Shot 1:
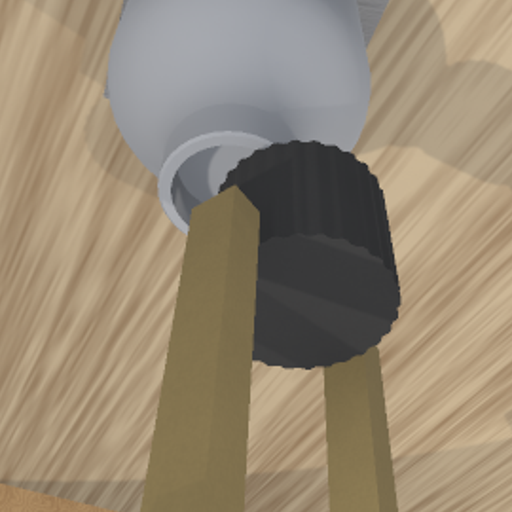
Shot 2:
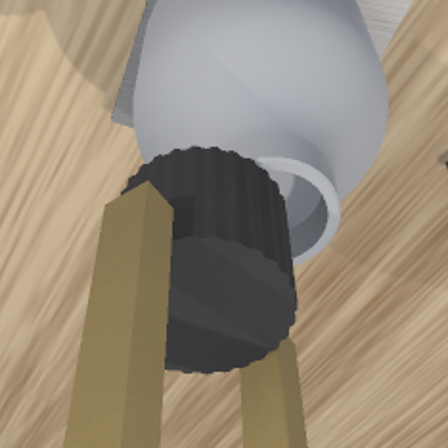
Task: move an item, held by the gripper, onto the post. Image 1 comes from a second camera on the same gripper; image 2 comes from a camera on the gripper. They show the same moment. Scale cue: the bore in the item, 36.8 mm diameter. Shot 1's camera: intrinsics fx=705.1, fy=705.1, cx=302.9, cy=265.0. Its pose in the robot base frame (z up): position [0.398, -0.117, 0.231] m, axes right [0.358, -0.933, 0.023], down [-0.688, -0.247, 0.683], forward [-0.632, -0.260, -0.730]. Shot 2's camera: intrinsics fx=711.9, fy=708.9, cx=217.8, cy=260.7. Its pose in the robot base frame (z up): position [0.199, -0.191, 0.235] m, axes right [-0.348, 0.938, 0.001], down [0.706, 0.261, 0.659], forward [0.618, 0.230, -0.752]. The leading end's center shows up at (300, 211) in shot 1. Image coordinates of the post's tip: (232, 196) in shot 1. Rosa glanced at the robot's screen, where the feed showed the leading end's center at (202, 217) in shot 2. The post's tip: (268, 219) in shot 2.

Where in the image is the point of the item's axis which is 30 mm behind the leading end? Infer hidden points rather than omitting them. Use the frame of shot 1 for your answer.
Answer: (303, 301)
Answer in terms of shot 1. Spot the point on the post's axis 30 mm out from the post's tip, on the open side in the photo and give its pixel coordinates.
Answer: (224, 283)
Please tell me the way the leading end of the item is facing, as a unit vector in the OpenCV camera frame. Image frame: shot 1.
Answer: [-0.02, -0.68, 0.73]
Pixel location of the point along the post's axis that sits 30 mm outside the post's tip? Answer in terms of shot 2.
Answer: (276, 304)
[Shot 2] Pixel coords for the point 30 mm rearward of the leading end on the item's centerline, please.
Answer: (200, 304)
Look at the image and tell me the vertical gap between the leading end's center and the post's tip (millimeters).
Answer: 3 mm
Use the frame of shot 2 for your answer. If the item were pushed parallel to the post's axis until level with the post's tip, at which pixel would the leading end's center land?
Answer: (202, 210)
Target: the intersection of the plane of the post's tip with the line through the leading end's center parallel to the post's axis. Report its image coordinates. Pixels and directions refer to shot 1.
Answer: (300, 204)
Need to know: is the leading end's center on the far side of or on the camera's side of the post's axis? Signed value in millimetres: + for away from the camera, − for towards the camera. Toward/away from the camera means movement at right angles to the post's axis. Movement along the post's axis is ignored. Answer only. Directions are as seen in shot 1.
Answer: 2
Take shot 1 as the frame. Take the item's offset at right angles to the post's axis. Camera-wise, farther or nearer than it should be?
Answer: Farther
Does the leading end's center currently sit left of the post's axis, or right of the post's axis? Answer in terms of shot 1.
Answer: right
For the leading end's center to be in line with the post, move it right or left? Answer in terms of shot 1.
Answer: left
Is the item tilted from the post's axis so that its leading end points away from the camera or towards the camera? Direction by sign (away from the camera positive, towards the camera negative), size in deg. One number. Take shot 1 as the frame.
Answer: 0
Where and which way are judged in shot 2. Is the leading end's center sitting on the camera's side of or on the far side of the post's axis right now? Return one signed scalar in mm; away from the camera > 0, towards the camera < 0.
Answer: -3
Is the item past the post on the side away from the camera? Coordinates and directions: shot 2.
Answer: No
